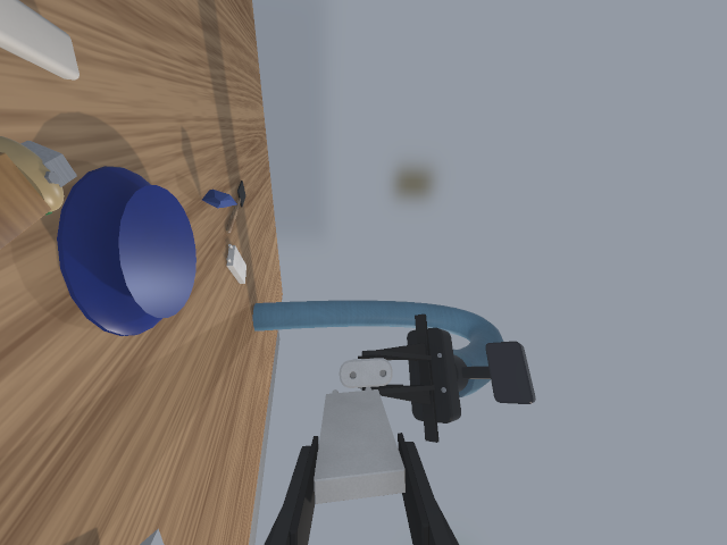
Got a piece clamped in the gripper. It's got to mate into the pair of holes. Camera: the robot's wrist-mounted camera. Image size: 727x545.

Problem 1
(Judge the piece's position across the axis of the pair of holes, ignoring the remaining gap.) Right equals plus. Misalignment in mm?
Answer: -11.1 mm
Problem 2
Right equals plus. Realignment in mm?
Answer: 11.1 mm
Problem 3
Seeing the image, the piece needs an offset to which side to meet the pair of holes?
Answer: The right
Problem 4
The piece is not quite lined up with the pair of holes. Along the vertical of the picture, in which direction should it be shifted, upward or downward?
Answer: Upward
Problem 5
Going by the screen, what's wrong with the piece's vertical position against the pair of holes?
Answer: It's low
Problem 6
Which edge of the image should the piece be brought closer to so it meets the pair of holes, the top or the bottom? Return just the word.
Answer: top
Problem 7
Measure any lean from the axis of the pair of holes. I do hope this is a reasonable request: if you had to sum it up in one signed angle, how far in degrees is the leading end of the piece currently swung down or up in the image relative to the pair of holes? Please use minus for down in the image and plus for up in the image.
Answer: +16°
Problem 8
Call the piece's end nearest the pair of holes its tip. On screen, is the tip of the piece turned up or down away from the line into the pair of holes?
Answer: up
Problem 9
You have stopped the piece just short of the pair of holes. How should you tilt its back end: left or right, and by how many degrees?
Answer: Left, 5°
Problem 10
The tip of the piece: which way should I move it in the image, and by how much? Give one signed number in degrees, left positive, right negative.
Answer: -5°
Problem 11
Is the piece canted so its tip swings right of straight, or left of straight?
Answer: Left
